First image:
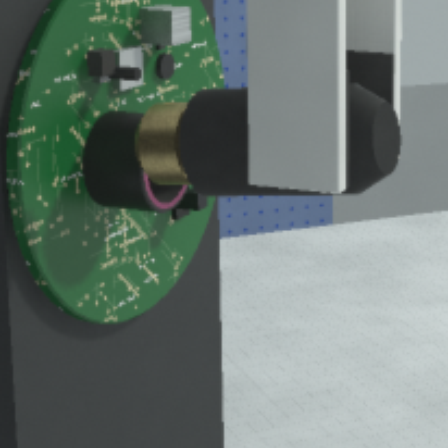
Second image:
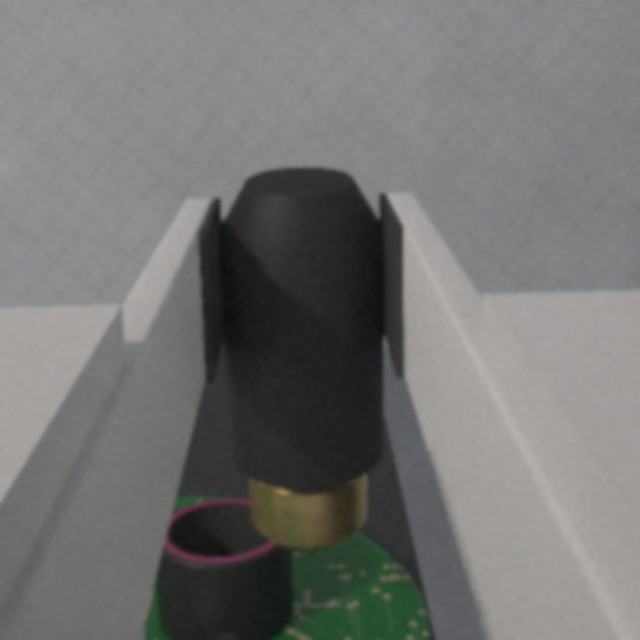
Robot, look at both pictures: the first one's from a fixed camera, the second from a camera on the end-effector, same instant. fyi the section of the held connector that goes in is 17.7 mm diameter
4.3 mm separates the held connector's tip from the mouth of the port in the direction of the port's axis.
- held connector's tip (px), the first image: [150, 144]
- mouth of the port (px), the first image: [168, 164]
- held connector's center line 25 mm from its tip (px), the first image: [254, 141]
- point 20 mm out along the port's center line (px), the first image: [247, 172]
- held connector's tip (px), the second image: [309, 526]
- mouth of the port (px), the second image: [222, 528]
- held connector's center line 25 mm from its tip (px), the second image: [305, 380]
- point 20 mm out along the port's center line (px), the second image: [217, 413]
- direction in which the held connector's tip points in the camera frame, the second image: [0.02, 0.95, 0.32]
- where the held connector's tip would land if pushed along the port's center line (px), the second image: [310, 551]
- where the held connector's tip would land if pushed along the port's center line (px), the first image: [133, 142]

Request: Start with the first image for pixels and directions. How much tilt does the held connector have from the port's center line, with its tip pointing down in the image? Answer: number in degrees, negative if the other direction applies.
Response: 6

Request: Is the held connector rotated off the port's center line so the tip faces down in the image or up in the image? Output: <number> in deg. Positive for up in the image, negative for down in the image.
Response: -6

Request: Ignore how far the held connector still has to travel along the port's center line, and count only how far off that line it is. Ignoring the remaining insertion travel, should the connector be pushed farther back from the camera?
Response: Yes.

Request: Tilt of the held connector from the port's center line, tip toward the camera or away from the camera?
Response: away

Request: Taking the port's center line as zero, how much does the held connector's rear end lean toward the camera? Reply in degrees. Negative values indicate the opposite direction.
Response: 2
